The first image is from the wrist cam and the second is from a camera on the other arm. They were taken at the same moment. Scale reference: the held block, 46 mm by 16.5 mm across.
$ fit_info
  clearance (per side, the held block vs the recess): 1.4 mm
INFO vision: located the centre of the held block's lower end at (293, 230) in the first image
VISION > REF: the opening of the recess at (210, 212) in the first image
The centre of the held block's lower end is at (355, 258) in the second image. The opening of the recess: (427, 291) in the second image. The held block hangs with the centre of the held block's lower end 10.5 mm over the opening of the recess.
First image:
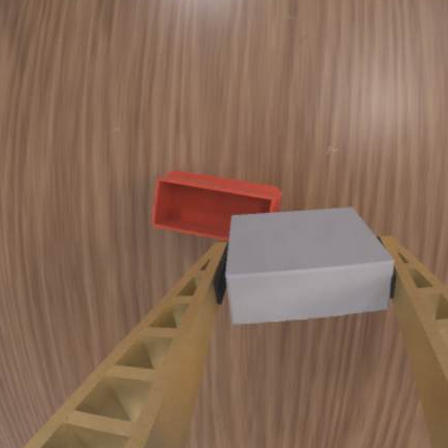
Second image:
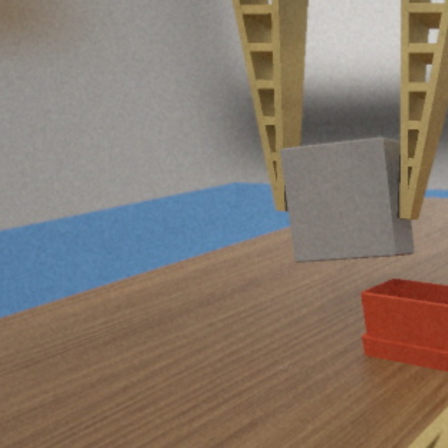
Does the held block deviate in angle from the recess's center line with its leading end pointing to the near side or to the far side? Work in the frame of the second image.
near side
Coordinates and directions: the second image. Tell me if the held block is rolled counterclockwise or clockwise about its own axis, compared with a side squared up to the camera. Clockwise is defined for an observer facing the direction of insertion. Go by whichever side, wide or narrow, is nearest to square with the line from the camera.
clockwise
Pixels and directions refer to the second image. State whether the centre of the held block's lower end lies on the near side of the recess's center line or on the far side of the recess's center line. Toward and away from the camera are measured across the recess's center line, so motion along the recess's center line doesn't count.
far side
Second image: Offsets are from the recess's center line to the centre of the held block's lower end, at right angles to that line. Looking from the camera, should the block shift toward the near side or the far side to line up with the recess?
Near side
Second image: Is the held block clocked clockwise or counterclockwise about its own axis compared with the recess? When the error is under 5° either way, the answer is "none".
counterclockwise
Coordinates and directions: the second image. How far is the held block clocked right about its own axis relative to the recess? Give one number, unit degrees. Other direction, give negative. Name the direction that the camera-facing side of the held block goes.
13
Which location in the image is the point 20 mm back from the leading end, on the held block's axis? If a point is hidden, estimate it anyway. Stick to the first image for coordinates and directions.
(300, 253)
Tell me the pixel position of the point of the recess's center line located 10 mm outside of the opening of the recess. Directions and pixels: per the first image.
(205, 216)
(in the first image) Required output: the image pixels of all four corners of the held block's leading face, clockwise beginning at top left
(233, 216), (349, 208), (348, 243), (237, 252)
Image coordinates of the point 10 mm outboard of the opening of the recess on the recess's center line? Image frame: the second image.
(424, 267)
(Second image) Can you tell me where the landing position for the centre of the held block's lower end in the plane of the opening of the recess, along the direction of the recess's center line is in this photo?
(358, 282)
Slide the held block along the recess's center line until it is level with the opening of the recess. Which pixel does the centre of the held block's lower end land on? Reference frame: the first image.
(292, 225)
